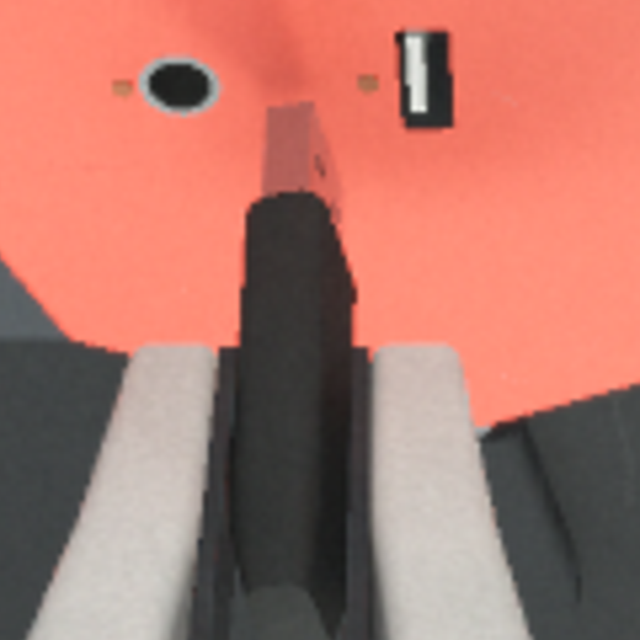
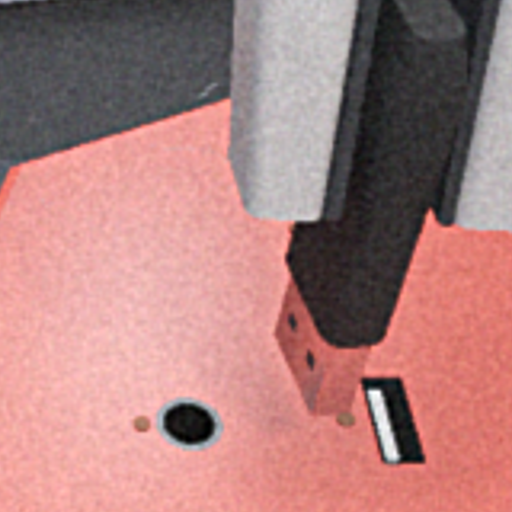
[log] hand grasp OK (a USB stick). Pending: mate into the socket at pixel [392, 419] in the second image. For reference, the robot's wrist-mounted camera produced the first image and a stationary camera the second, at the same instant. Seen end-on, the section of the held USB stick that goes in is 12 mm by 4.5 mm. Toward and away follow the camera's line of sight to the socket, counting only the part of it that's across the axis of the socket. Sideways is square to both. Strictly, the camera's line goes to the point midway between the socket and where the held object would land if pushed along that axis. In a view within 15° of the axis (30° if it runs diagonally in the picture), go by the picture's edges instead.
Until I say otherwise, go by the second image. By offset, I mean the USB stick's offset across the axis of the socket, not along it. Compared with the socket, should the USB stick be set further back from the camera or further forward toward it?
Further back
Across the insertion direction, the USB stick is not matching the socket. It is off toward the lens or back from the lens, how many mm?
Toward the lens, 4 mm.
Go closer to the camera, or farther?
Farther.
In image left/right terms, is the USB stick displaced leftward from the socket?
Yes
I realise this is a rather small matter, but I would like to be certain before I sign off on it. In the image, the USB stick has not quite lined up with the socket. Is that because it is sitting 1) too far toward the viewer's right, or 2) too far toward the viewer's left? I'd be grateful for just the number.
2
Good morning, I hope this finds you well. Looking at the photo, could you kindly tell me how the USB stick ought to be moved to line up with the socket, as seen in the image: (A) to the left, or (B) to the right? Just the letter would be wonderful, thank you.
B
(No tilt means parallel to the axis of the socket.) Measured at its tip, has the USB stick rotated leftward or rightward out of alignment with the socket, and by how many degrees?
Leftward, 2°
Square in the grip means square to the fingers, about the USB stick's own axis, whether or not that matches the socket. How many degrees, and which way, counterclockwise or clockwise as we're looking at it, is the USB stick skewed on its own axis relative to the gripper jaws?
13 degrees counterclockwise
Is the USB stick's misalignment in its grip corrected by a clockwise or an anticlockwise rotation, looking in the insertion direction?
Clockwise
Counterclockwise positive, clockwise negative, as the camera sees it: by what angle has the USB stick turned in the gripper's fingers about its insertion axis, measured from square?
13°
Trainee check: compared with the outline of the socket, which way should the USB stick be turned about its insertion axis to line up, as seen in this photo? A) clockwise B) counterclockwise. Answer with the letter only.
A
